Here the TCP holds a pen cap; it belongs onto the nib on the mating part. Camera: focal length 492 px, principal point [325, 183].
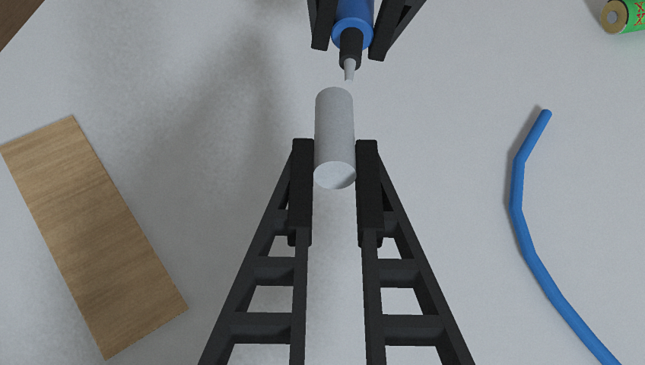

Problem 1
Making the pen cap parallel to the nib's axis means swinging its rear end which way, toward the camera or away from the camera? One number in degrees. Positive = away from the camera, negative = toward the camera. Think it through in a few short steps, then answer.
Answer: If it were straight, the pen cap would be seen about 45° from end-on
It's seen about 40° from end-on
Its rear end leans 45 - 40 = 5° toward the camera, so its leading end points away from the camera
Answer: 5
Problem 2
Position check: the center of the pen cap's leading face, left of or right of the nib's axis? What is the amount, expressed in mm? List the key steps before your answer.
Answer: Leading end at [334, 101], nib at [348, 82]
Gap along the axis ≈ 9.0 mm
Pushed straight on, it lands at [335, 80]
Its miss has a component of 12.7 px left
Scale that way ≈ 3.19 px/mm
Offset = 12.7 / 3.19 = 4.0 mm
Answer: left, 4.0 mm
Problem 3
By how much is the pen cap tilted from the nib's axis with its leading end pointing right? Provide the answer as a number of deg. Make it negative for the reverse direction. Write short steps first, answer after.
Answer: Leading end at [334, 101]
30 mm back along its center line: [334, 175]
If it were straight, that would be at [326, 180]
The difference has a component of 7.9 px right
At about 3.77 px/mm, that's 7.9 / 3.77 = 2.1 mm
Its rear end leans asin(2.1 / 30) = 4° that way, so its leading end points left
Answer: -4
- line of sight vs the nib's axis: 43°
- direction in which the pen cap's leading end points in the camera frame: [0.00, -0.76, 0.65]
